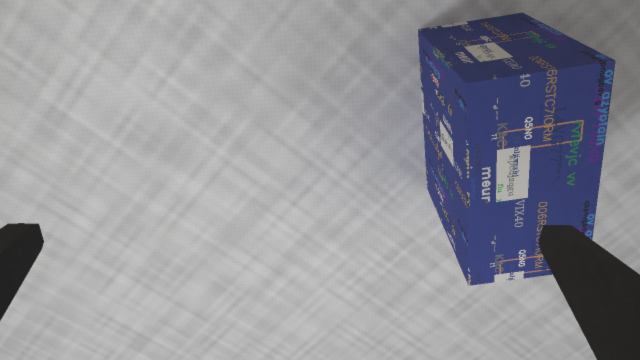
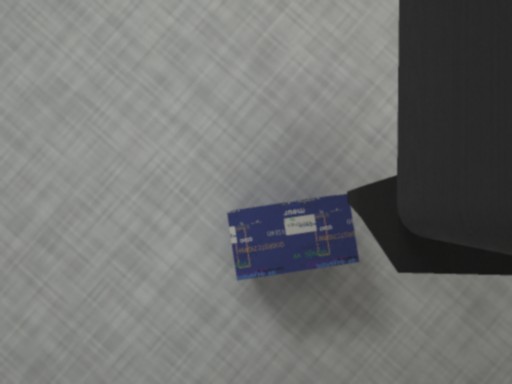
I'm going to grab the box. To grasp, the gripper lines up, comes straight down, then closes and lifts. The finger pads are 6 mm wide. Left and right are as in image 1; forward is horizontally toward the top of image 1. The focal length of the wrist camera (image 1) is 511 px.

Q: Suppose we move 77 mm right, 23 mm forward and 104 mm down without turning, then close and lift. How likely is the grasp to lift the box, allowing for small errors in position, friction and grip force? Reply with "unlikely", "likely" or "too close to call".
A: unlikely

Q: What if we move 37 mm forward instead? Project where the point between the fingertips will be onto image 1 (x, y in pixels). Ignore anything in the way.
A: [290, 59]

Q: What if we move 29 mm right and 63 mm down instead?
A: [389, 119]

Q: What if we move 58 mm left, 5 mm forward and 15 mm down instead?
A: [44, 183]

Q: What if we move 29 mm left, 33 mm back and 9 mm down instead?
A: [185, 322]
